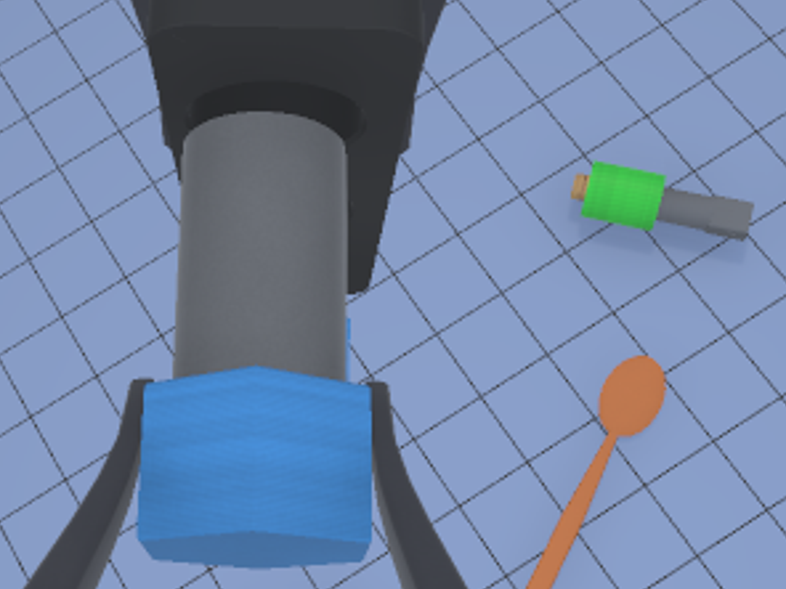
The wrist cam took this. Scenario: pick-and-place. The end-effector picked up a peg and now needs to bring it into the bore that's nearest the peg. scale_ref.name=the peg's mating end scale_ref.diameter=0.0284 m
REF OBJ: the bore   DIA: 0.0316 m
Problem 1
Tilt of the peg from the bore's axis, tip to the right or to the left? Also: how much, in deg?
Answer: 0 deg
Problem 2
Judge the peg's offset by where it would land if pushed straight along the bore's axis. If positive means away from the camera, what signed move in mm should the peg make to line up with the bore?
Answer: +6.4 mm
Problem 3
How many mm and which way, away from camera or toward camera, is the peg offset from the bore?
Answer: 6.4 mm toward the camera.
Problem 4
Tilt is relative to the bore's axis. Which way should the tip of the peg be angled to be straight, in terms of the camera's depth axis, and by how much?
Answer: Toward the camera, 4°
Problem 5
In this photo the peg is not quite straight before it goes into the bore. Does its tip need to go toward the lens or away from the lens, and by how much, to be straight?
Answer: Toward the lens, 4°
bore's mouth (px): (276, 122)
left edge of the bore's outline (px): (189, 120)
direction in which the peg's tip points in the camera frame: [0.01, -0.95, 0.32]
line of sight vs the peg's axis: 62 deg
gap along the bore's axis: 8.6 mm
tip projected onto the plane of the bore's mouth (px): (265, 107)
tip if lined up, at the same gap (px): (275, 167)
